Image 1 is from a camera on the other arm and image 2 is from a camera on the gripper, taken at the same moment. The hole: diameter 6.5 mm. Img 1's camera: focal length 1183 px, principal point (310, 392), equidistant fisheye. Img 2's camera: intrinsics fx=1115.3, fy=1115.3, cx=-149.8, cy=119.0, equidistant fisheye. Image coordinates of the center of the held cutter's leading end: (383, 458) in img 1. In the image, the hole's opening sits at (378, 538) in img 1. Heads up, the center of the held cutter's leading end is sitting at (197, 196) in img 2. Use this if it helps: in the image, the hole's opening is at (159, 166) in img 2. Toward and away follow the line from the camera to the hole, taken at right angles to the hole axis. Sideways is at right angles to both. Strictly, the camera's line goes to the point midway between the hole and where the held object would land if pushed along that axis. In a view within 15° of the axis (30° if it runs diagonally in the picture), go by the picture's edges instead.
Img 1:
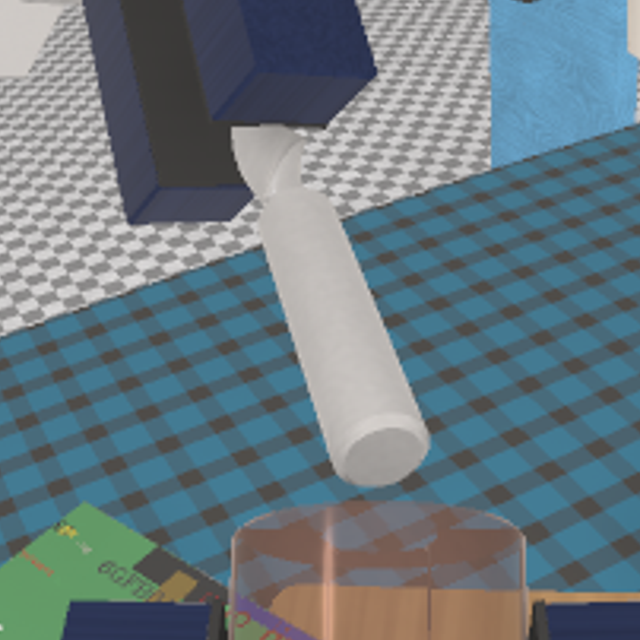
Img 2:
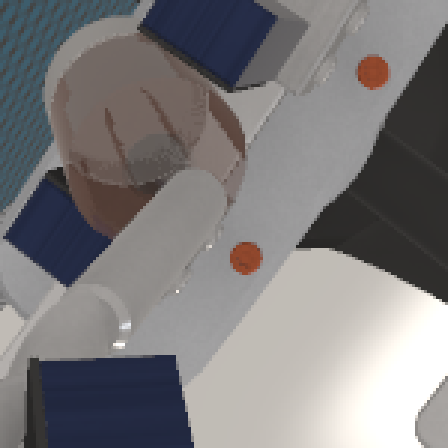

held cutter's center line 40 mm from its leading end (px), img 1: (267, 140)
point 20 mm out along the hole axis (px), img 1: (377, 254)
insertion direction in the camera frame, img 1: [-0.02, 0.93, -0.36]
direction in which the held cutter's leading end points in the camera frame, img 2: [0.55, -0.29, 0.78]
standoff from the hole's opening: 4.2 mm
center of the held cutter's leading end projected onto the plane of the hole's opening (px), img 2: (188, 179)
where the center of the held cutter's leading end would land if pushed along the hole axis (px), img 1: (383, 524)
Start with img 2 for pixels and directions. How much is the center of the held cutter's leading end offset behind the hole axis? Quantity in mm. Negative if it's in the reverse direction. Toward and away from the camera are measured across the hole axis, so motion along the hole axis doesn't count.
+2.8
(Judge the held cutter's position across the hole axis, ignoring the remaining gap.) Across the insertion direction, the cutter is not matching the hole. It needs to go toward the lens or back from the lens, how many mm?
Toward the lens, 2.8 mm.
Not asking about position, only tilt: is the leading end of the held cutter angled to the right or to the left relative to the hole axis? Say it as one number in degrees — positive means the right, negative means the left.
+25
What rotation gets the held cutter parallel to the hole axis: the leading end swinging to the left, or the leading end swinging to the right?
left
